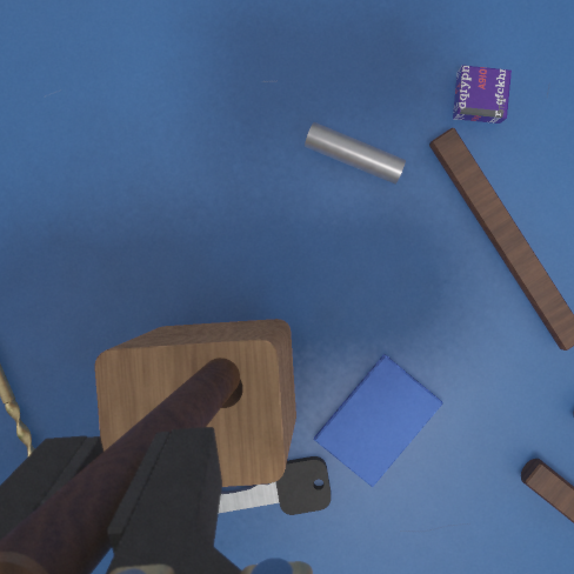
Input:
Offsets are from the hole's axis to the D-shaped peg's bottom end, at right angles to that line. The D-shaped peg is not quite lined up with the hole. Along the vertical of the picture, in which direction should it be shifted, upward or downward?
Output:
Downward
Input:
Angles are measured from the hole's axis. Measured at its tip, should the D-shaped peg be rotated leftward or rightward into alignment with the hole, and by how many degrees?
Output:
Leftward, 2°
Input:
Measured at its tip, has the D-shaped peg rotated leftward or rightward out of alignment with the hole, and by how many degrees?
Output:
Rightward, 2°
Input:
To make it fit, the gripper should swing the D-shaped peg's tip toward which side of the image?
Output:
Left
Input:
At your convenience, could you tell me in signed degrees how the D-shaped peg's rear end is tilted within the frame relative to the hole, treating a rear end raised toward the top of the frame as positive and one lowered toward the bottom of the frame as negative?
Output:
-2°
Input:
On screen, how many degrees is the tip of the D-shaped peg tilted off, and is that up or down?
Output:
2°, up
